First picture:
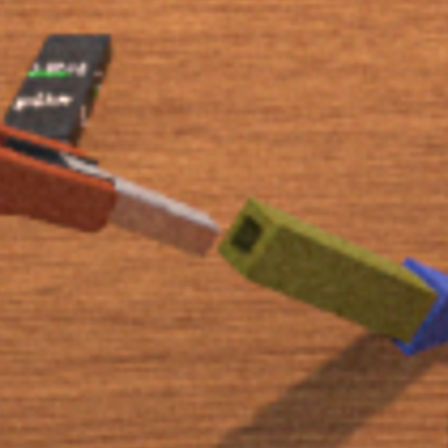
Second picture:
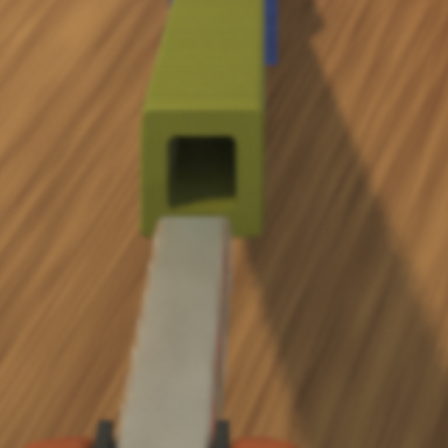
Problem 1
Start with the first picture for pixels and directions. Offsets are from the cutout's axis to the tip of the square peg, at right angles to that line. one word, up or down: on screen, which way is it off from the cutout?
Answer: down
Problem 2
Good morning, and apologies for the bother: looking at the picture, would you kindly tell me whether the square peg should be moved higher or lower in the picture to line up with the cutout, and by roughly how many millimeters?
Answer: Higher, by 3.4 mm
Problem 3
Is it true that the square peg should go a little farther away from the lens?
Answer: No
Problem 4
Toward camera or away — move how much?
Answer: 1.1 mm toward the camera.
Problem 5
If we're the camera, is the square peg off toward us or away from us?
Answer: away from us
